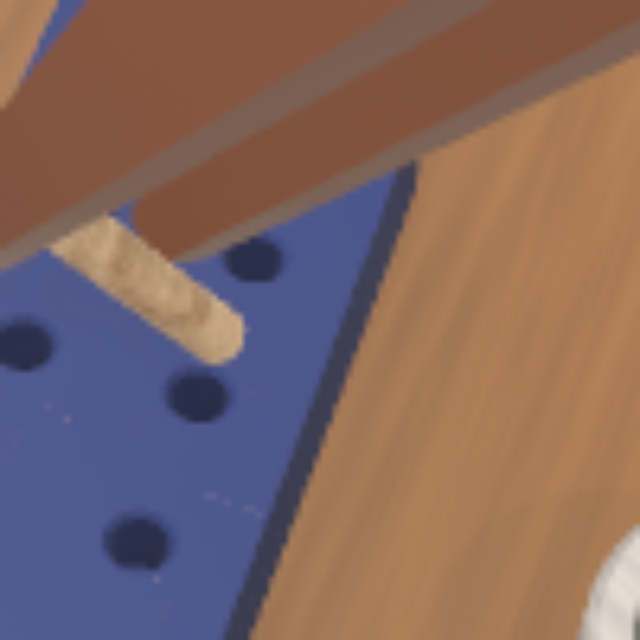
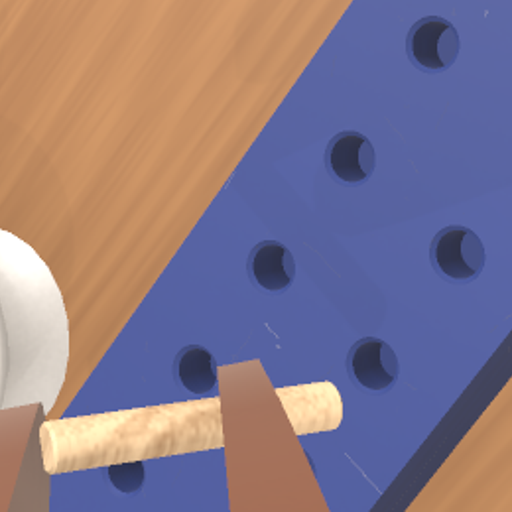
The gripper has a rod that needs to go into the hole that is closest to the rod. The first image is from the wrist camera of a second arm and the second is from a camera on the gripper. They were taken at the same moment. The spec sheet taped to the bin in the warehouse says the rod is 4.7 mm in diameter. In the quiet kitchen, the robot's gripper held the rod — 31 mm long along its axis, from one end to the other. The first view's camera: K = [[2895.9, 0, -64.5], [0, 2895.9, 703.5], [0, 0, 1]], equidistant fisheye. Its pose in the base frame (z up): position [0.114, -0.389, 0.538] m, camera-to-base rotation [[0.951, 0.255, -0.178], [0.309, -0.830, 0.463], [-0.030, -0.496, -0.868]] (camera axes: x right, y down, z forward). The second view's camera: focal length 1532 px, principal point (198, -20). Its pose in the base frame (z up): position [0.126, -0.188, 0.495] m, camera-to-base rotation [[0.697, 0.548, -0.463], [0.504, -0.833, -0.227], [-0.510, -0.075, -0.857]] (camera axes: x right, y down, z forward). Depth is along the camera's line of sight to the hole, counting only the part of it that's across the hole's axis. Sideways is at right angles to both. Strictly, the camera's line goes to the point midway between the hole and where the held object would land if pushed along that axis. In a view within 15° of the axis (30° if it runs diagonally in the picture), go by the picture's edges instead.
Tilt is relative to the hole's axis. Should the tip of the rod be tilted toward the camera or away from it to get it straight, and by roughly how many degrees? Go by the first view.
Toward the camera, 17.5°
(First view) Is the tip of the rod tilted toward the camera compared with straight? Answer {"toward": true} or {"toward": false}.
{"toward": false}
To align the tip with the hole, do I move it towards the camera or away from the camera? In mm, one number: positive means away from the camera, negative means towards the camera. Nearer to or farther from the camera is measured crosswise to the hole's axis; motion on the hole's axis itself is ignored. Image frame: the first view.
1.9
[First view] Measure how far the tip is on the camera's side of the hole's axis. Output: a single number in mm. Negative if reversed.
1.9
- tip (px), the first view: (220, 337)
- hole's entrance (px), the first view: (199, 393)
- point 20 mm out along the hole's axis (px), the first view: (211, 243)
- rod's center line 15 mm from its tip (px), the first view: (131, 271)
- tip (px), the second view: (332, 404)
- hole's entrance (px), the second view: (372, 366)
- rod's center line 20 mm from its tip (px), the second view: (151, 432)
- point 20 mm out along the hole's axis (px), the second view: (285, 395)
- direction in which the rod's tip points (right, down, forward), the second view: [0.89, 0.00, 0.45]
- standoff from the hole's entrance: 10.5 mm
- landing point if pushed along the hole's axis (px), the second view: (375, 388)
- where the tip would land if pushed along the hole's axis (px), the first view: (213, 413)
